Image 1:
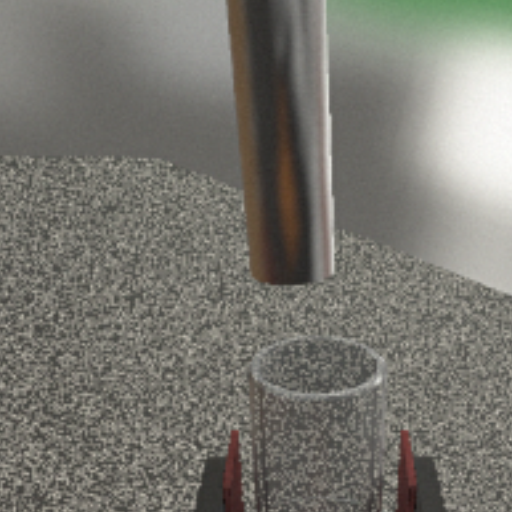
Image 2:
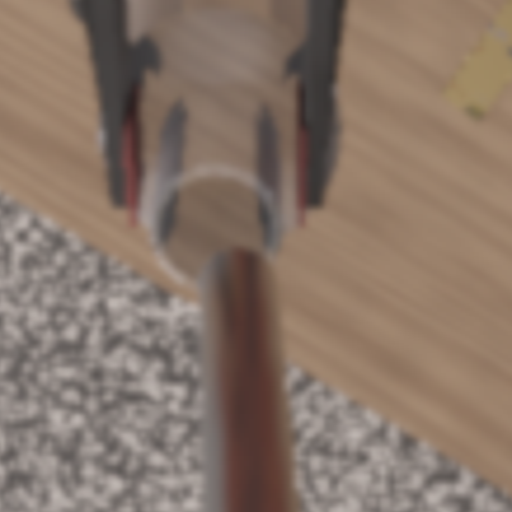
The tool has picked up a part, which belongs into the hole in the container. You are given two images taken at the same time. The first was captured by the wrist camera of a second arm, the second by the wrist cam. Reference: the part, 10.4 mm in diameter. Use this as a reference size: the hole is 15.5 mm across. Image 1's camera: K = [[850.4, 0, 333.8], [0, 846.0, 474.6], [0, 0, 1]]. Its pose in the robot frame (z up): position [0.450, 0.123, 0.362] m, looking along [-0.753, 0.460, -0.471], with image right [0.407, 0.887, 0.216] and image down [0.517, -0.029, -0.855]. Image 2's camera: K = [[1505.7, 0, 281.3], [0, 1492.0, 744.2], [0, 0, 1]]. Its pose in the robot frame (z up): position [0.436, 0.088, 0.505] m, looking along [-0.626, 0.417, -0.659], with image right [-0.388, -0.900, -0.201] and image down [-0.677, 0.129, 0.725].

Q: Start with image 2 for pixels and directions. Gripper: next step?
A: Move the part 3.0 mm to the left and 1.9 mm nearer to the camera. Then slide it straight in.
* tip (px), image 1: (292, 270)
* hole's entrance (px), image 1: (317, 364)
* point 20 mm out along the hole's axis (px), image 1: (315, 209)
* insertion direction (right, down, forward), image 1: [0.00, 0.82, 0.57]
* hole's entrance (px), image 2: (216, 231)
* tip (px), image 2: (238, 284)
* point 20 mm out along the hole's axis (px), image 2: (214, 298)
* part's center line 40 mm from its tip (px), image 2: (248, 451)
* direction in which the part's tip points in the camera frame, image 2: [-0.05, -0.69, 0.72]
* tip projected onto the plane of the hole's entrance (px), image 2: (238, 245)
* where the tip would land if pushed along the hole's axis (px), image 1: (294, 357)
